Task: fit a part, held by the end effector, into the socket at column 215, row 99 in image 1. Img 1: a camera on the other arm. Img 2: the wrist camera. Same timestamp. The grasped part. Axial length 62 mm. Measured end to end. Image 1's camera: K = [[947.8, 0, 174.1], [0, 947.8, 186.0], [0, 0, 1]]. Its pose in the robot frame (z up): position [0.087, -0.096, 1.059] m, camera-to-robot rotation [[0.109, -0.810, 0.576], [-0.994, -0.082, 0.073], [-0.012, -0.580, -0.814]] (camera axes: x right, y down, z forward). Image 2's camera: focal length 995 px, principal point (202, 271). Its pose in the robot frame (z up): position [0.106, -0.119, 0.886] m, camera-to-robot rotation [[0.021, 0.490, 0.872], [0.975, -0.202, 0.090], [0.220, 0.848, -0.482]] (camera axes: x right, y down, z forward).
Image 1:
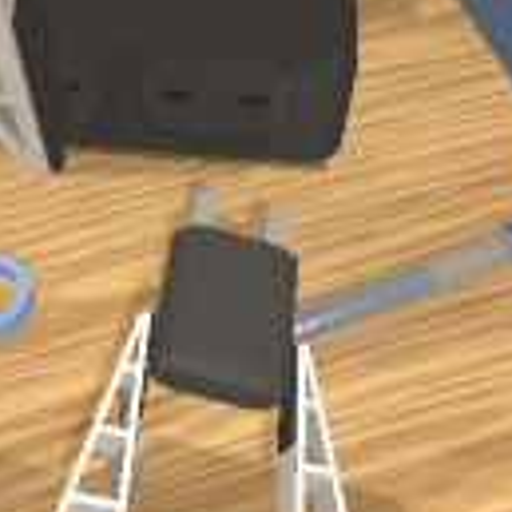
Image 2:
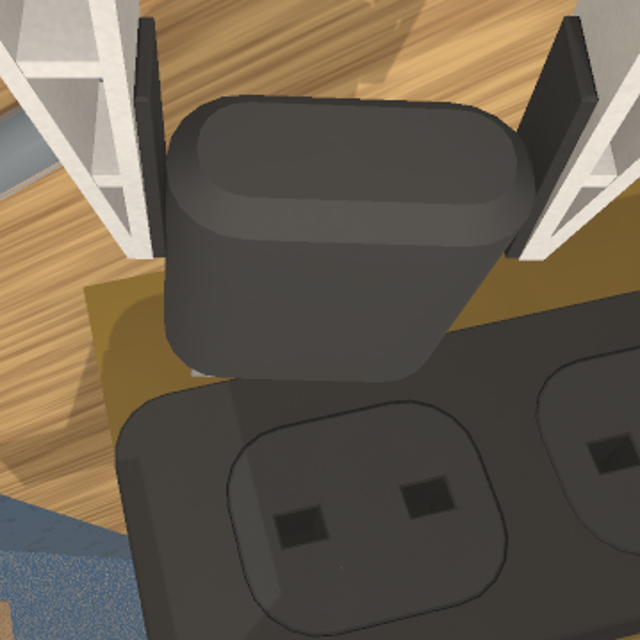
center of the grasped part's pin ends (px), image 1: (241, 204)
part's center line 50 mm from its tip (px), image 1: (221, 350)
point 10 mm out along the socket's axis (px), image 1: (212, 125)
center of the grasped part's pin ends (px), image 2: (284, 367)
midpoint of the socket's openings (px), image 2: (365, 511)
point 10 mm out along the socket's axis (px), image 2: (372, 493)
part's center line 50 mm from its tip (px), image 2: (337, 211)
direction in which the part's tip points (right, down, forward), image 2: [-0.04, 0.42, 0.91]
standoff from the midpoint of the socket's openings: 2.4 cm
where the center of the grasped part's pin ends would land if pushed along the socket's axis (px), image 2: (277, 424)
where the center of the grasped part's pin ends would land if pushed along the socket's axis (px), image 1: (246, 140)

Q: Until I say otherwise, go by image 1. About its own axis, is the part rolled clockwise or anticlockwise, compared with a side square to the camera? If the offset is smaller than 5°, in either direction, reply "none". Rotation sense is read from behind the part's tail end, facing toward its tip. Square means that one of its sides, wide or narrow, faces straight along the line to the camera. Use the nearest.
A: clockwise

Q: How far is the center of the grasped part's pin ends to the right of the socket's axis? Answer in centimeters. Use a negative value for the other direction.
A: 1.1

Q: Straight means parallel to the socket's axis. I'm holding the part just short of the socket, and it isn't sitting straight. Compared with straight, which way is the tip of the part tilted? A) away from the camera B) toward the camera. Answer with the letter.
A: A

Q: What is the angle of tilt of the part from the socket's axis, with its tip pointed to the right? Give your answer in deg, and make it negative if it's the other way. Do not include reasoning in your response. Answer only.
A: 3

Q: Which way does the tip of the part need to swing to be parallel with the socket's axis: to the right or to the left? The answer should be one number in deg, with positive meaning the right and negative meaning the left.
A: -3

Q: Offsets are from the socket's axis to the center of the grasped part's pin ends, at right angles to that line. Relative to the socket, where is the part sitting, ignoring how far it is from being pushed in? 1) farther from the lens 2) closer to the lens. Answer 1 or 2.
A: 1

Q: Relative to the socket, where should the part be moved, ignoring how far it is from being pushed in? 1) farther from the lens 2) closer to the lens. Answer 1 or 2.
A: 2

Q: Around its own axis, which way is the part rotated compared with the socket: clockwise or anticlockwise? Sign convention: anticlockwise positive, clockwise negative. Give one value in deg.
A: -14

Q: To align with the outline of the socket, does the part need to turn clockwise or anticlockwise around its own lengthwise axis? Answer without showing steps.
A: anticlockwise
